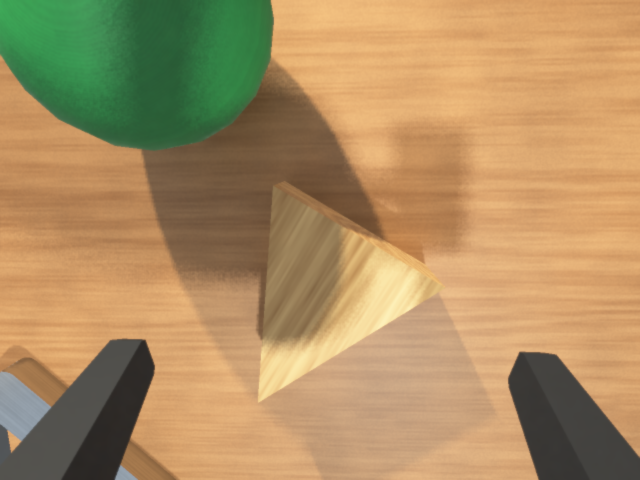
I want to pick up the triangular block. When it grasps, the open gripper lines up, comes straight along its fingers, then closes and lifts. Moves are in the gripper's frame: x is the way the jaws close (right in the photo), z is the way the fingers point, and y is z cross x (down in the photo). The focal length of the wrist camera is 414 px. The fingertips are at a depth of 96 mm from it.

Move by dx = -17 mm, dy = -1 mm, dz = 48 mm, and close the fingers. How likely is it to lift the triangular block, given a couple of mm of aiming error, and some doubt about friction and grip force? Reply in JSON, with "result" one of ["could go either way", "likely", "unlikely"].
{"result": "unlikely"}

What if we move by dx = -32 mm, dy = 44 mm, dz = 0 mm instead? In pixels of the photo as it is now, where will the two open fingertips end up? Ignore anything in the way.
(80, 445) and (361, 457)

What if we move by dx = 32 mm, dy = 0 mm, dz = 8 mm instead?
(289, 331) and (636, 342)

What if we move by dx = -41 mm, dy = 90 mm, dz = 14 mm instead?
(115, 469) and (329, 478)
